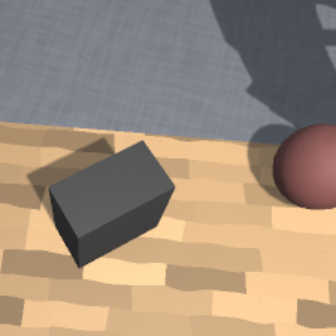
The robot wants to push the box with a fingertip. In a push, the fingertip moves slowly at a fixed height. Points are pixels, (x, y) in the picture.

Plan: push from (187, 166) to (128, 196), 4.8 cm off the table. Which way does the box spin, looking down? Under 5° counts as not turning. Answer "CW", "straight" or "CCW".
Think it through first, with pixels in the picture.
In the picture, it goes mostly left.
The center of mass is at (108, 208). Projected to the push's height, it's at (109, 203).
The push's line passes through the center of mass.
Pushing left, through the center of mass, slides it with almost no turn.
Answer: straight
